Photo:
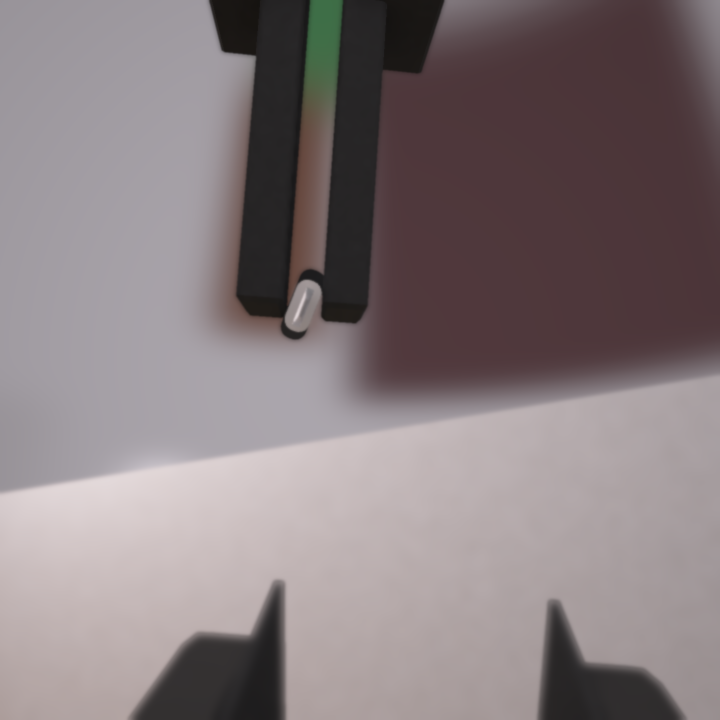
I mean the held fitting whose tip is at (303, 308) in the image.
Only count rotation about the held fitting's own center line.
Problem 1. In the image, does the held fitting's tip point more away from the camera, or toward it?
toward
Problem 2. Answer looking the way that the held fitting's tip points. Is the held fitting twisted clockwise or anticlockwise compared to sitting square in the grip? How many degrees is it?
anticlockwise, 18 degrees
